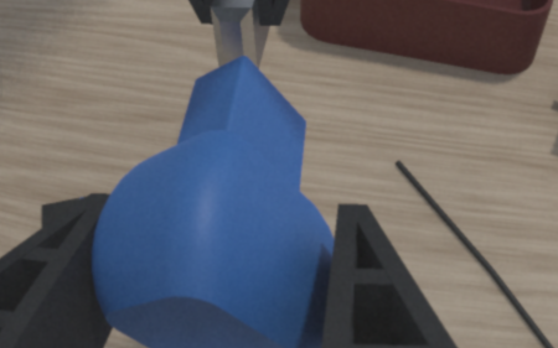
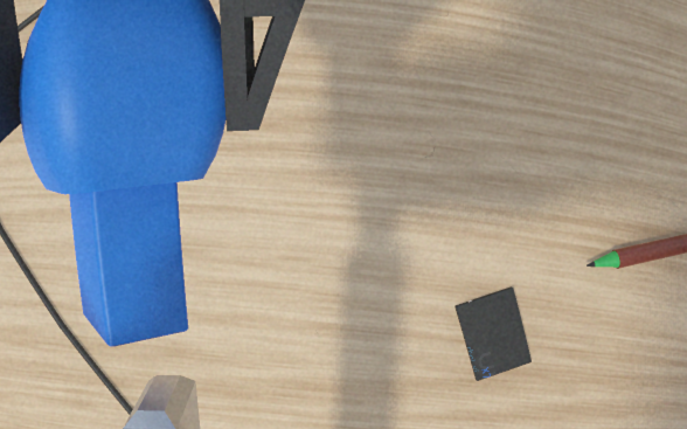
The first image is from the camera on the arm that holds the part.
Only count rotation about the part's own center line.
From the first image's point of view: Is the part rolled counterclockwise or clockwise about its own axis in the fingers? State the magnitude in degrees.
Counterclockwise, 30 degrees

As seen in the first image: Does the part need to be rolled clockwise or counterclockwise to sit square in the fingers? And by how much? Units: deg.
Clockwise, 30 degrees

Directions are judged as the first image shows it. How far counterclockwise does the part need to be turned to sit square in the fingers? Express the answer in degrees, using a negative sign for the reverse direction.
-30

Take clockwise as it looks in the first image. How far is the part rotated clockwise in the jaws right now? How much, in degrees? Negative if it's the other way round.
-30
